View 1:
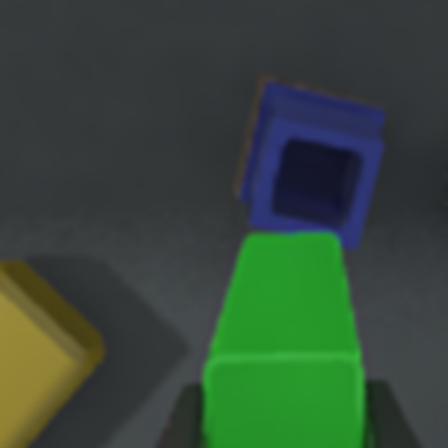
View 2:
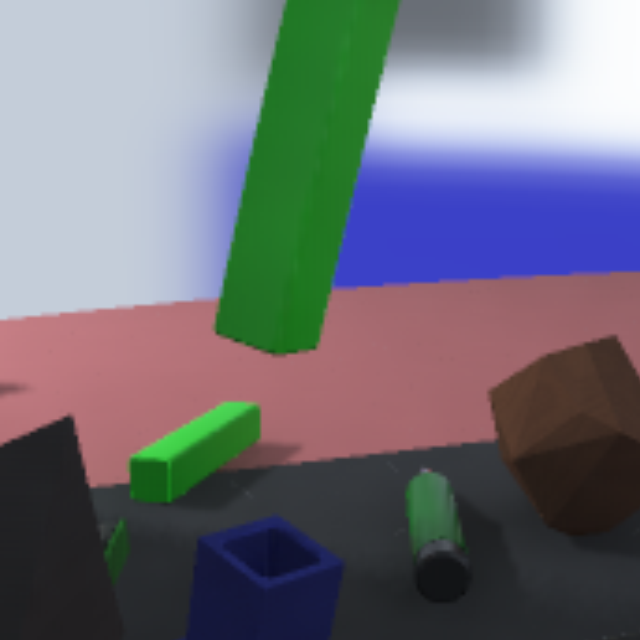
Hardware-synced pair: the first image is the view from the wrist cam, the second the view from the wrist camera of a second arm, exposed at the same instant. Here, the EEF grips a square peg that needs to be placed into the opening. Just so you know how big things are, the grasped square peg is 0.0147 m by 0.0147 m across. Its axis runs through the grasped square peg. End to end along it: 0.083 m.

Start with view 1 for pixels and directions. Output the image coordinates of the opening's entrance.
[315, 184]

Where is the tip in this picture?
[292, 280]

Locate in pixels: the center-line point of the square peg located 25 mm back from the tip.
[290, 311]

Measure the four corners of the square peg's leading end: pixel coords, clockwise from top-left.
[247, 237], [335, 236], [336, 323], [249, 324]

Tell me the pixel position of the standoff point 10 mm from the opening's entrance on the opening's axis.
[317, 196]

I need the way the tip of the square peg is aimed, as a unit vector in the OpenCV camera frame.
[0.00, -0.21, 0.98]

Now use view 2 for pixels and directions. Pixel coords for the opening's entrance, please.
[271, 549]

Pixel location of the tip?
[265, 341]

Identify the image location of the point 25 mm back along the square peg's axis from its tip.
[295, 203]

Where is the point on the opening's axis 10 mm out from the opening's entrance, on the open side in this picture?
[278, 505]

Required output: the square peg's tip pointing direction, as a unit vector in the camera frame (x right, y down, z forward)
[-0.23, 0.92, 0.31]

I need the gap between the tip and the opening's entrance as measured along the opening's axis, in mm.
42.8

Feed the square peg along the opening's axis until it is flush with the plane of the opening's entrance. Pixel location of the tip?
[234, 548]

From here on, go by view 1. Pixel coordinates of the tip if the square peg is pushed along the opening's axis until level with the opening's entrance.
[288, 213]

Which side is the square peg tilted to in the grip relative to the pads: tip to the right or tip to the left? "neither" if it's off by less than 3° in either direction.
neither

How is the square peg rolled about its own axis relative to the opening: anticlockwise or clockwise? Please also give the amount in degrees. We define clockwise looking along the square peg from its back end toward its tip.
14.6° anticlockwise

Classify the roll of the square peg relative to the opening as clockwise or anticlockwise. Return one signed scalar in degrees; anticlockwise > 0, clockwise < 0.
14.6

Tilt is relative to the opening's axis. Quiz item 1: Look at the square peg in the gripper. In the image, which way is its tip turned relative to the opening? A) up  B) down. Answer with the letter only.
B

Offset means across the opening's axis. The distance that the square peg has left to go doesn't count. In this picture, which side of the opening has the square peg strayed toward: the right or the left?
It has strayed toward the left.

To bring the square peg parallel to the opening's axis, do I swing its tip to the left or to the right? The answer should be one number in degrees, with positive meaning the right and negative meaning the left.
-1.4

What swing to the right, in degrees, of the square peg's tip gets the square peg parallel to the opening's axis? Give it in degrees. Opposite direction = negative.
-1.4

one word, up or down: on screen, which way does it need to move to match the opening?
up

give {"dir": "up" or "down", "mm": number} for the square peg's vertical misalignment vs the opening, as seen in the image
{"dir": "down", "mm": 5.4}
